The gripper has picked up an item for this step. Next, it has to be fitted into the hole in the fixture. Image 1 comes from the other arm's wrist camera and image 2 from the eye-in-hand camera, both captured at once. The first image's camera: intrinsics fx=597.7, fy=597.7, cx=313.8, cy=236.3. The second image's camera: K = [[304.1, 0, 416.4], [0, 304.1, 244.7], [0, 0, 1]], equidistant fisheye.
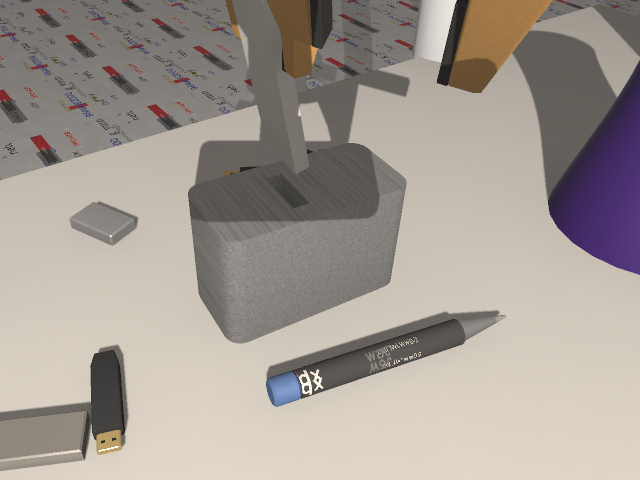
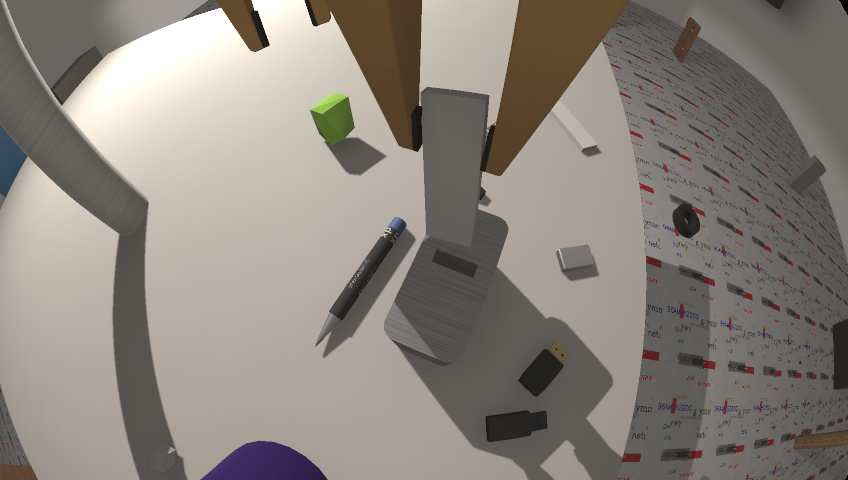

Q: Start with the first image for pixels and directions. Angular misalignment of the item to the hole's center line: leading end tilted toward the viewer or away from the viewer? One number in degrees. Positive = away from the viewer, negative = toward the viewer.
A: 14.2
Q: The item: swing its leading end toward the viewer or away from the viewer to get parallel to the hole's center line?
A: Toward
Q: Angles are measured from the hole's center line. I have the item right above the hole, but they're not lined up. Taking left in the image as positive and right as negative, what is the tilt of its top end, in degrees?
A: 9.1°
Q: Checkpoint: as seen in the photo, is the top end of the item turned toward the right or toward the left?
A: left
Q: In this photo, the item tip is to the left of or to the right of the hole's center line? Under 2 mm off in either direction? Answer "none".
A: none
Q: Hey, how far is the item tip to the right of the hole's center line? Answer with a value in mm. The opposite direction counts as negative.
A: 0
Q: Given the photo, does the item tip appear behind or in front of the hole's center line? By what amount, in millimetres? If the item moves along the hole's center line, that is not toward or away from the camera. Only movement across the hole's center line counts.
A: 6 mm in front
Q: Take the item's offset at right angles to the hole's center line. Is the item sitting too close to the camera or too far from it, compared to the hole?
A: Too close
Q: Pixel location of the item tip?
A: (287, 154)
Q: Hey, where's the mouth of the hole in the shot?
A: (287, 190)
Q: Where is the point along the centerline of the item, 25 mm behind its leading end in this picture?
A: (276, 101)
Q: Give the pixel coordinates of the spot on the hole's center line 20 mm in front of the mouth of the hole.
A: (287, 146)
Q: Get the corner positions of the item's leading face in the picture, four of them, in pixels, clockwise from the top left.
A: (266, 142), (278, 135), (309, 167), (296, 174)
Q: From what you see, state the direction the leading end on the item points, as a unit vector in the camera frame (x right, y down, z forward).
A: [0.11, 0.60, 0.79]
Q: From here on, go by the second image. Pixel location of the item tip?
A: (450, 237)
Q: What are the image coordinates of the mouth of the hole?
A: (454, 263)
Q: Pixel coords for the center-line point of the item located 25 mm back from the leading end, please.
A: (452, 195)
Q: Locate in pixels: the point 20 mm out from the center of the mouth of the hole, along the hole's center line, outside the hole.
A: (458, 247)
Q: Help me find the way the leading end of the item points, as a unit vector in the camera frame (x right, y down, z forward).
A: [0.05, 0.66, 0.75]
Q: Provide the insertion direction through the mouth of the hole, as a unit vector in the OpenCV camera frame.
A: [0.03, 0.41, 0.91]
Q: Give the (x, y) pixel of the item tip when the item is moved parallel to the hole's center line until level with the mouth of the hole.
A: (447, 254)
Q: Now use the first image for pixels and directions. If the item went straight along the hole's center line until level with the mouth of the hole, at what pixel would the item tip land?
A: (286, 199)
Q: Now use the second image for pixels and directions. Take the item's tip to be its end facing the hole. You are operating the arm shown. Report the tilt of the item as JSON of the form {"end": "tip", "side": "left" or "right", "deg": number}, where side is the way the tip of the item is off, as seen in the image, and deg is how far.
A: {"end": "tip", "side": "right", "deg": 4.7}
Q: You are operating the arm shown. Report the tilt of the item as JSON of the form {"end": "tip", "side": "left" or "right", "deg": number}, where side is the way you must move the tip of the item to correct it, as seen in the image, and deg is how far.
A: {"end": "tip", "side": "left", "deg": 4.7}
